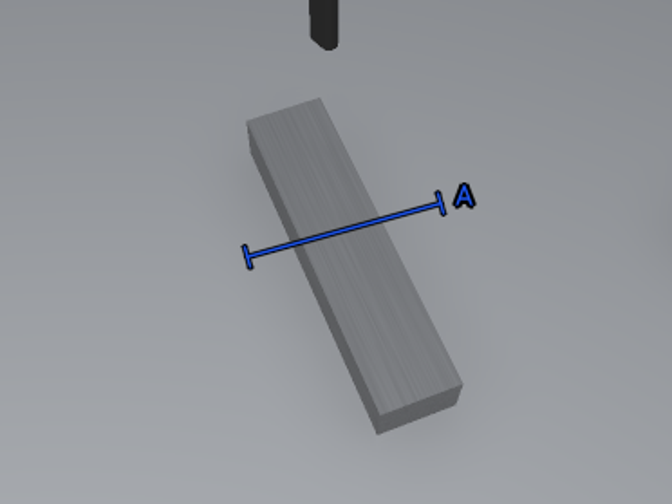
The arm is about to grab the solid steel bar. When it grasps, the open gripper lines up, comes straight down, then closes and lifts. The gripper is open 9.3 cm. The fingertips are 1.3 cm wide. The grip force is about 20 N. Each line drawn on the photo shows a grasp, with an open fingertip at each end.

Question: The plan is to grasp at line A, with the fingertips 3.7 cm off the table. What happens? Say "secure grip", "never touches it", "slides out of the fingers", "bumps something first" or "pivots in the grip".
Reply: never touches it
